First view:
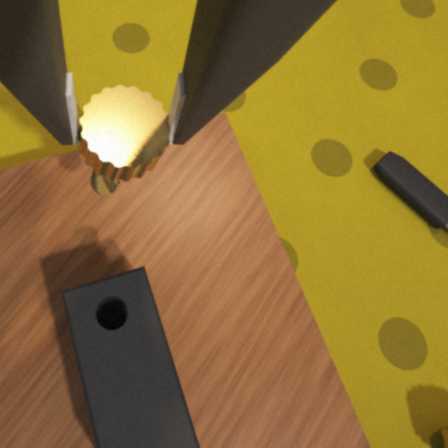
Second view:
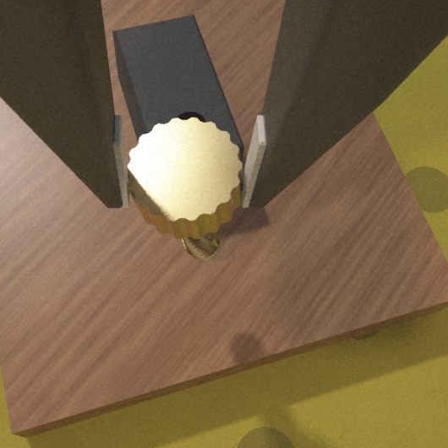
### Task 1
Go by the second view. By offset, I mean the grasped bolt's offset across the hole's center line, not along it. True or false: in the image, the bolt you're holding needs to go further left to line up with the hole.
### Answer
True
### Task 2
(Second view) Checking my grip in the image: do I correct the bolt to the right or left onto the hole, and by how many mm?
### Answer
Left, 6.6 mm
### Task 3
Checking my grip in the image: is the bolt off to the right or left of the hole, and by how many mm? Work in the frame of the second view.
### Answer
Right, 6.6 mm
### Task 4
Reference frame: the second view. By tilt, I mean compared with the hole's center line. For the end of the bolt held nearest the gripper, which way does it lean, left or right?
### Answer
left
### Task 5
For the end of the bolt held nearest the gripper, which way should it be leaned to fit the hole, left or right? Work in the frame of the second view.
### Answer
right
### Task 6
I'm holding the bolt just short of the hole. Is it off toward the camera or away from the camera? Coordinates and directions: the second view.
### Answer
It's off toward the camera.
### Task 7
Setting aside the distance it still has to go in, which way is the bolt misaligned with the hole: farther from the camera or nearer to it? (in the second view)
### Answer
Nearer
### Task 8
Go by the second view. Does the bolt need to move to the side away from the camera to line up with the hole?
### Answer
Yes
